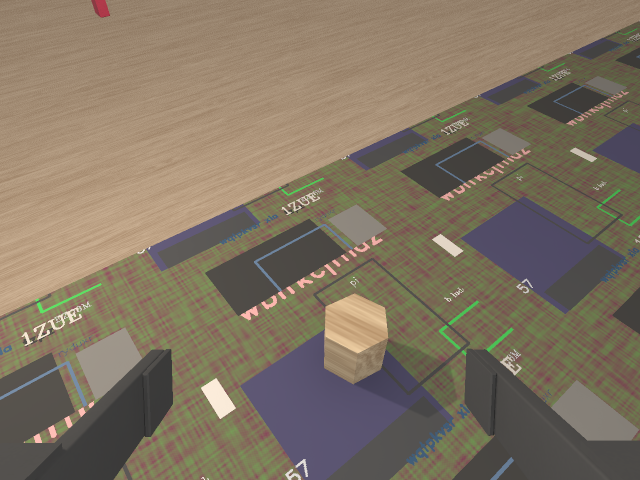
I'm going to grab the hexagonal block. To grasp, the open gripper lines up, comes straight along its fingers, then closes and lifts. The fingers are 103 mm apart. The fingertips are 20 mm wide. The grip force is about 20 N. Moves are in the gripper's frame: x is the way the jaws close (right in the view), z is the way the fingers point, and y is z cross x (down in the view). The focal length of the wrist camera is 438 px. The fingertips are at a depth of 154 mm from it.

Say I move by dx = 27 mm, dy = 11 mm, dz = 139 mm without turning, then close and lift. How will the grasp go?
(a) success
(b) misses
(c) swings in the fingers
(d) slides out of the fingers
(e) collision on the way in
a

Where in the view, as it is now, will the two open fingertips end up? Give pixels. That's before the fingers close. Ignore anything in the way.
[280, 306] and [433, 306]
